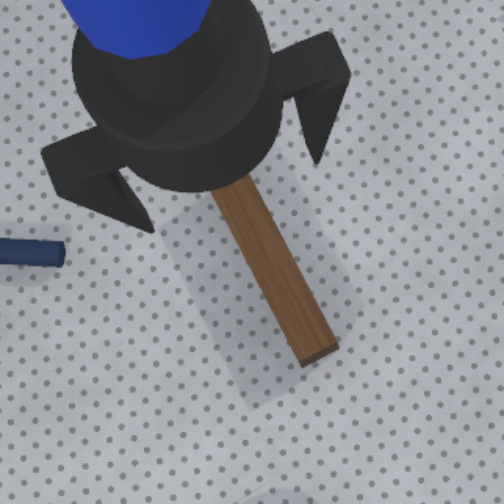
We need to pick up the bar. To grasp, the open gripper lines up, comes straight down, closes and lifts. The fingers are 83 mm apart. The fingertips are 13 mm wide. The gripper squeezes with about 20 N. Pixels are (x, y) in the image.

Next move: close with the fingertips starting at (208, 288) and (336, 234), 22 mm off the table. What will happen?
It's held firmly, and lifts cleanly.
